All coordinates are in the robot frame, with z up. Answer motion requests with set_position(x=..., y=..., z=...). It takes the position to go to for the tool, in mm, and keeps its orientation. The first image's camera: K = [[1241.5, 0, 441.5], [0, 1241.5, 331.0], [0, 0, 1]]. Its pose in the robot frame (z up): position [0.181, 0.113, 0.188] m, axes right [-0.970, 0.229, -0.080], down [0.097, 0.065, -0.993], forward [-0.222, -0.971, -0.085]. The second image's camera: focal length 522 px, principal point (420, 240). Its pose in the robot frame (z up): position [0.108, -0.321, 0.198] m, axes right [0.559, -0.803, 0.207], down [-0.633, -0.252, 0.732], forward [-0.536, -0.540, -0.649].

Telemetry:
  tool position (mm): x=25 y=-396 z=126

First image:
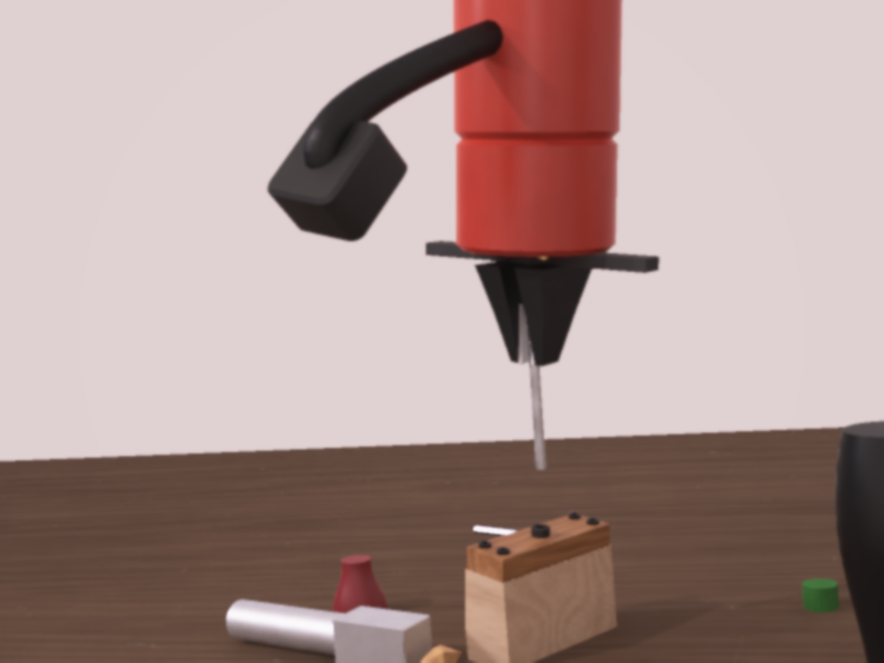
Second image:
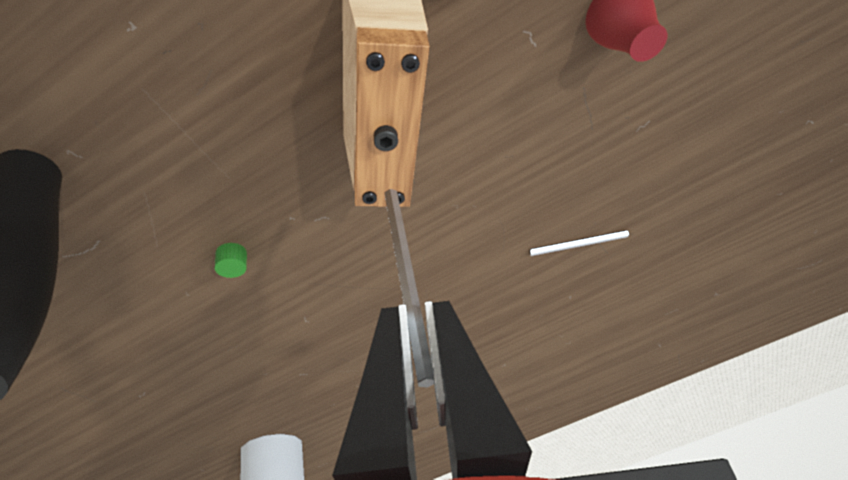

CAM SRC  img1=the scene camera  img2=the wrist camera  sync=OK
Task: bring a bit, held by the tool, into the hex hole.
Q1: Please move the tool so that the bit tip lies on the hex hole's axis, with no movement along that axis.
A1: set_position(x=25, y=-396, z=126)
